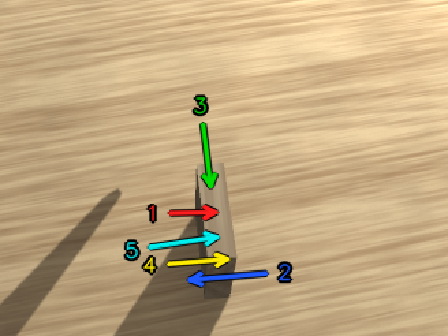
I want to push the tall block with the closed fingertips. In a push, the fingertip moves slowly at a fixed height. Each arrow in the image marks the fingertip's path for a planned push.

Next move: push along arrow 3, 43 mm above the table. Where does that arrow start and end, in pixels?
From [203, 124] to [210, 186]

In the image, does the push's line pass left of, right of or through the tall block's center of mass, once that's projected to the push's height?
Through it

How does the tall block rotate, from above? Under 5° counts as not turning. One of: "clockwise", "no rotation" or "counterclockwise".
no rotation
